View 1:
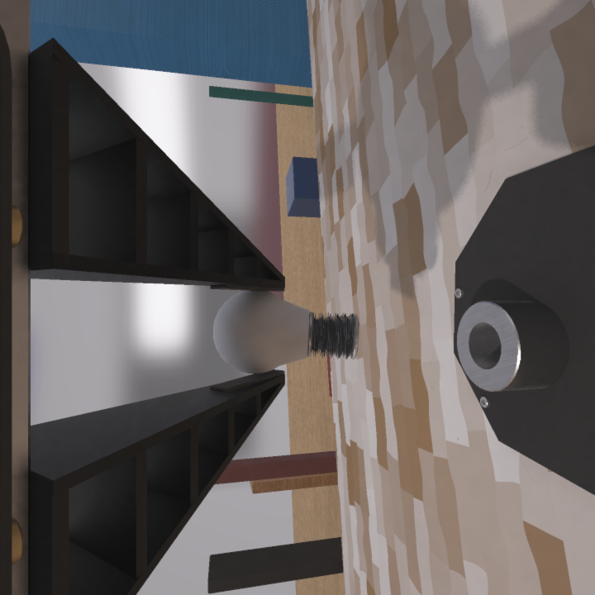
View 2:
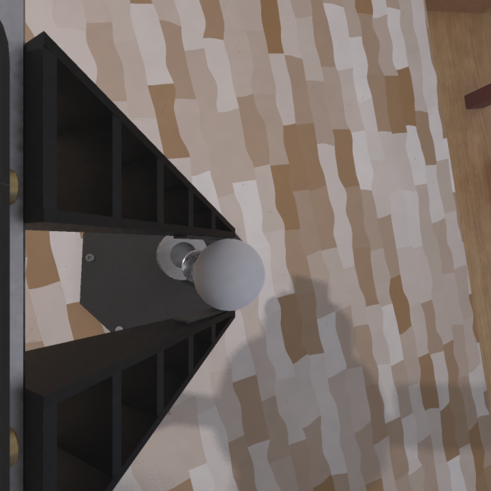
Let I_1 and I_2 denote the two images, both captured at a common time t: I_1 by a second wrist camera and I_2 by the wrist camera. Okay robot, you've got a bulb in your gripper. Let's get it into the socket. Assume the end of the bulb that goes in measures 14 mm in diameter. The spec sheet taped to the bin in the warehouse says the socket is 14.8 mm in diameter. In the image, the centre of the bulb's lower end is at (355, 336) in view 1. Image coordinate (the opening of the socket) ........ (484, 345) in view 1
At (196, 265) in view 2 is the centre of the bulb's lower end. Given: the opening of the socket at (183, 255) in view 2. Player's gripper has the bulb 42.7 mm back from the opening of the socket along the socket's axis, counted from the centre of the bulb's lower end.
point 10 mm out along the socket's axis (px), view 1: (455, 346)
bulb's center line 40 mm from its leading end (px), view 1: (220, 329)
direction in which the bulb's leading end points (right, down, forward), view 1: [1.00, 0.05, -0.03]
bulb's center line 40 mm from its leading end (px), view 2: (245, 278)
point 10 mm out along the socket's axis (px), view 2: (186, 255)
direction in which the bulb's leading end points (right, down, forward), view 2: [-0.52, -0.05, 0.85]
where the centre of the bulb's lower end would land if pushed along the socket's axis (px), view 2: (183, 262)
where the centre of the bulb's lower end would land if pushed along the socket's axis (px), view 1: (484, 333)
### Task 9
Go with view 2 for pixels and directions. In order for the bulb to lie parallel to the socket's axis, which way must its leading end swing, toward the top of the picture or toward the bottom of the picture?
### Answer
down
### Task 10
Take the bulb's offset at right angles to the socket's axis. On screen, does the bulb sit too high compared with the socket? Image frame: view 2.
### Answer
No
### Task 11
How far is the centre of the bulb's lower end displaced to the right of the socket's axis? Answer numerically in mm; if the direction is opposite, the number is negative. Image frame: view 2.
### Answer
-0.2
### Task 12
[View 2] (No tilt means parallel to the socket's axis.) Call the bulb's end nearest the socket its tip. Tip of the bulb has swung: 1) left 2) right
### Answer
1
